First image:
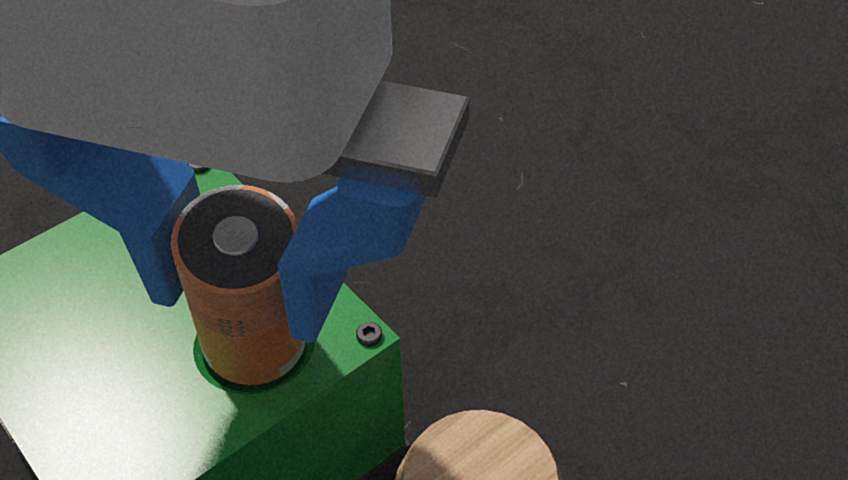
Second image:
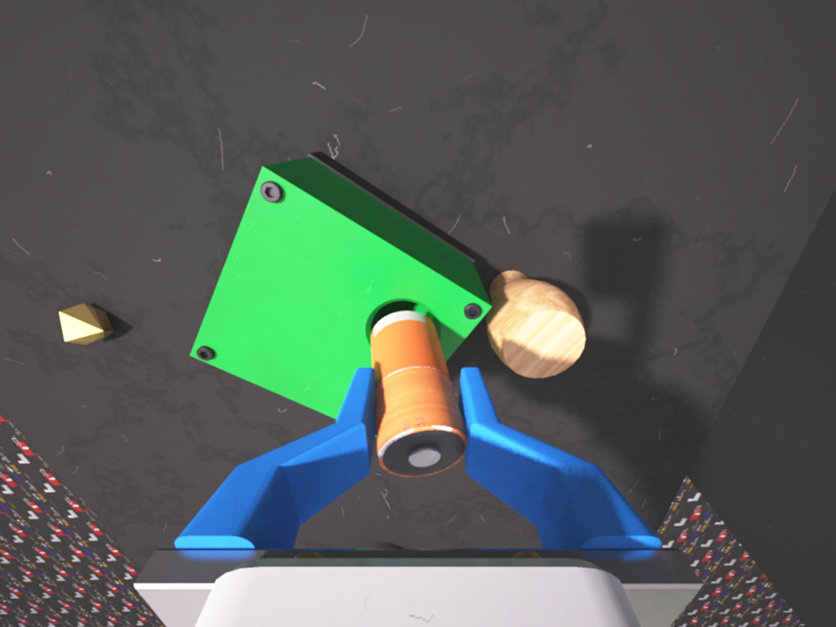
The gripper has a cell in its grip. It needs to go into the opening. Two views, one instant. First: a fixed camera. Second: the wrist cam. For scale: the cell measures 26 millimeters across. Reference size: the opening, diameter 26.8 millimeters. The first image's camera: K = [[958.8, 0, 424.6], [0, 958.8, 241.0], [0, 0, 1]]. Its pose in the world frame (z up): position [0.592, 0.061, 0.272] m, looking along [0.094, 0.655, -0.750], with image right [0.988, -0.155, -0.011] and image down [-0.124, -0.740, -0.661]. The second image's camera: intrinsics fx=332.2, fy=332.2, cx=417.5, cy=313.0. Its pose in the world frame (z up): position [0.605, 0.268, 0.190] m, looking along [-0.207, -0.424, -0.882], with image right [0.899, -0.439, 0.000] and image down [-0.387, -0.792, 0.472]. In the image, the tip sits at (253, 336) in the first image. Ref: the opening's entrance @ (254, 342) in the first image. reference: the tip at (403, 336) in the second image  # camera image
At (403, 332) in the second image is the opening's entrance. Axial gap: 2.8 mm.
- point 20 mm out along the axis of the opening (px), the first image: (242, 293)
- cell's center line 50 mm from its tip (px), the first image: (235, 237)
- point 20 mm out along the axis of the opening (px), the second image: (401, 362)
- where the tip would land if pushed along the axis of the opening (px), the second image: (404, 332)
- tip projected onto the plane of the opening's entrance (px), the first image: (255, 342)
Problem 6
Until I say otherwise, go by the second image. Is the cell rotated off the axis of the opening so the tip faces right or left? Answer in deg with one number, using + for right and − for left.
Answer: -9.3
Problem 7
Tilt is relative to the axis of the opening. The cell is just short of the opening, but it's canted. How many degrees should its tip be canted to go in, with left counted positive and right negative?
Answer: -9.3°
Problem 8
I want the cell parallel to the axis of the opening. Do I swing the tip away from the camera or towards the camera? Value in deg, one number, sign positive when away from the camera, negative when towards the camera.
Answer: 9.2
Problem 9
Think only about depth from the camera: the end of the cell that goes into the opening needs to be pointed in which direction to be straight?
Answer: Away from the camera
